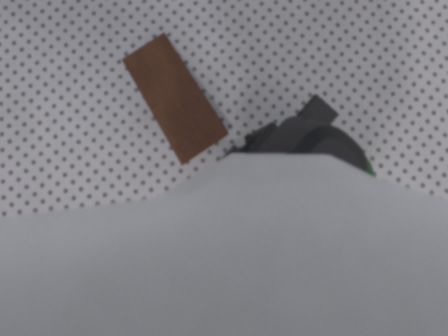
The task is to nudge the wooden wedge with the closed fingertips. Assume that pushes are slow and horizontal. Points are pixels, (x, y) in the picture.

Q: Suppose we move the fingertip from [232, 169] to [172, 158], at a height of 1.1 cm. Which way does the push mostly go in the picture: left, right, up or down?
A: left

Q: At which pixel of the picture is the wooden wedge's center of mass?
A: [181, 108]

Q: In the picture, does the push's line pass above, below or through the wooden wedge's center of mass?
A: Below it

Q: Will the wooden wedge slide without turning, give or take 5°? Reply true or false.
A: false
